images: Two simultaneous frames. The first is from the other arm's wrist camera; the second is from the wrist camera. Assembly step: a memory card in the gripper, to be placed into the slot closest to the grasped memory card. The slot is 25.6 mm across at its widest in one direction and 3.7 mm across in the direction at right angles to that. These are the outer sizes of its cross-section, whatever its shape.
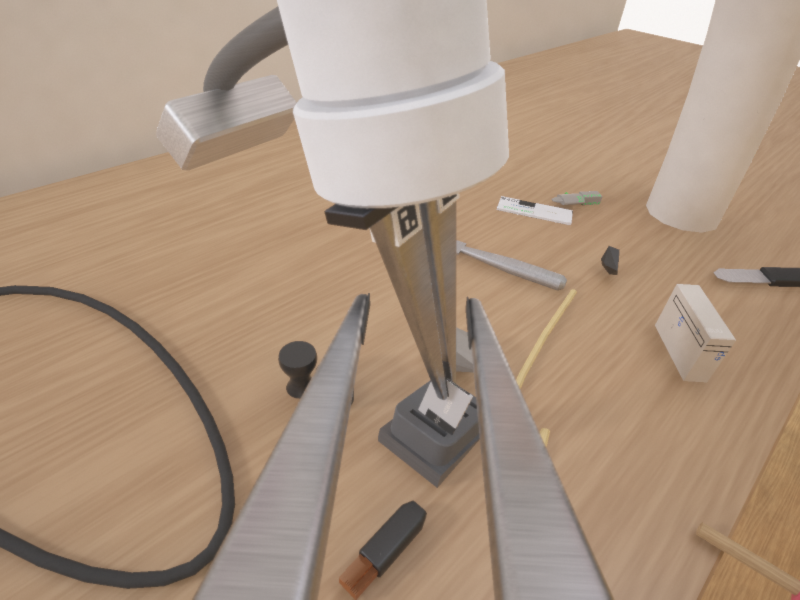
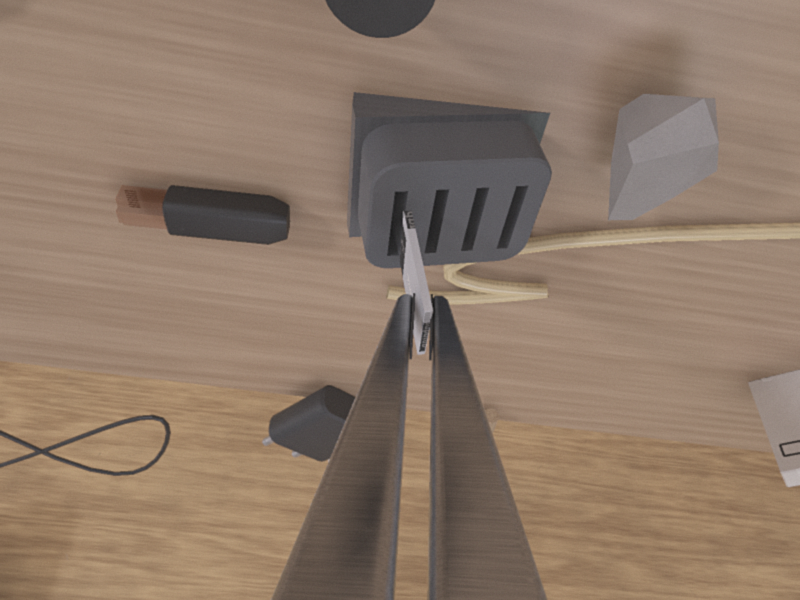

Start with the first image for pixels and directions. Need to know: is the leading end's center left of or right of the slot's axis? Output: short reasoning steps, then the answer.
Leading end at (435, 421), slot at (428, 422)
Gap along the axis ≈ 1.8 mm
Pushed straight in, it lands at (434, 423)
Its miss has a component of 6.7 px right
Scale that way ≈ 1.75 px/mm
Offset = 6.7 / 1.75 = 3.8 mm
So: right
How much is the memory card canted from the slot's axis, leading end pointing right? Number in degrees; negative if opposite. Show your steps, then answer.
Leading end at (435, 421)
30 mm back along its center line: (452, 386)
If it were straight, that would be at (447, 382)
The difference has a component of 6.0 px right
At about 1.86 px/mm, that's 6.0 / 1.86 = 3.2 mm
Its rear end leans asin(3.2 / 30) = 6° that way, so its leading end points left
So: -6
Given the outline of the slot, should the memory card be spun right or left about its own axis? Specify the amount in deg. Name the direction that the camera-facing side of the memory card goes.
left, 4°
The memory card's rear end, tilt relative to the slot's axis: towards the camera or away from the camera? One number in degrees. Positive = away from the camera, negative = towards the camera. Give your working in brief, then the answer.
Leading end at (435, 421)
30 mm back along its center line: (452, 386)
If it were straight, that would be at (447, 382)
The difference has a component of 1.8 px towards the camera
At about 1.16 px/mm, that's 1.8 / 1.16 = 1.6 mm
Its rear end leans asin(1.6 / 30) = 3° that way, so its leading end points away from the camera
So: -3
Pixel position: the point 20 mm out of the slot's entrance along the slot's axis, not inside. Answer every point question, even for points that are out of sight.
(435, 397)
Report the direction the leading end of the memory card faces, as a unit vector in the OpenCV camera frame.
[-0.27, 0.78, 0.57]
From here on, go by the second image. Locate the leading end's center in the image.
(405, 236)
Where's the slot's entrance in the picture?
(397, 225)
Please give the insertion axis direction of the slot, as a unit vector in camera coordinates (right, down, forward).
[-0.17, -0.78, 0.60]
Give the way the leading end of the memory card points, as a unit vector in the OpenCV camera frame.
[-0.16, -0.85, 0.50]
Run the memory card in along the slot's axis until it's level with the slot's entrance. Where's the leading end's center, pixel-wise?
(404, 232)
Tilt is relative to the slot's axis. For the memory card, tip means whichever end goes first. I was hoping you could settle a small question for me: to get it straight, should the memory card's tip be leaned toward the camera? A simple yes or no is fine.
No
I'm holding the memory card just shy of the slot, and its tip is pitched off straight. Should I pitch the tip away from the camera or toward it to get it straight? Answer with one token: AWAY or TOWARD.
AWAY
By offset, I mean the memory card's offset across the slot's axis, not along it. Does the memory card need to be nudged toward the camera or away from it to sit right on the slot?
Toward it
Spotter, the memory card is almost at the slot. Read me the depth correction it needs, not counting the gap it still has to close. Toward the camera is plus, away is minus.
+3.7 mm
